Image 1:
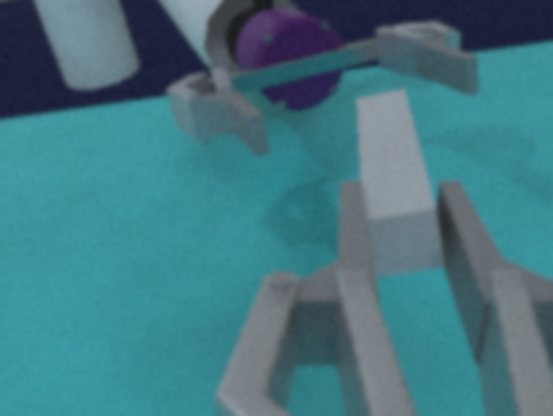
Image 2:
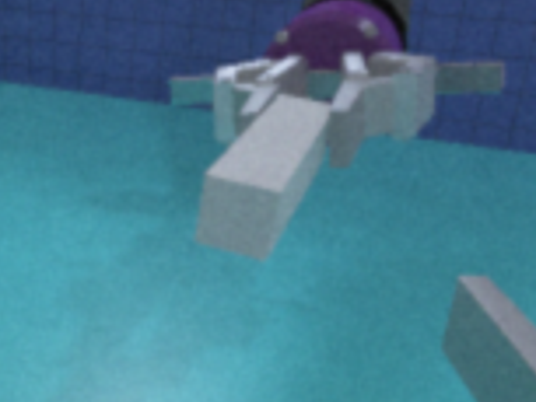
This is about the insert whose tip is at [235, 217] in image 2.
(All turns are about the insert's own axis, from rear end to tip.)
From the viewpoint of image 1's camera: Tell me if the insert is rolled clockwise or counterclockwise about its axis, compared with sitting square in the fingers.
counterclockwise
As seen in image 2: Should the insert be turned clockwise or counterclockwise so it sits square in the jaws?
counterclockwise
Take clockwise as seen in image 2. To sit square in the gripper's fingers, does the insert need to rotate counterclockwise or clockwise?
counterclockwise
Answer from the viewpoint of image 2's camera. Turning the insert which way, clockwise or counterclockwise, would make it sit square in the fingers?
counterclockwise
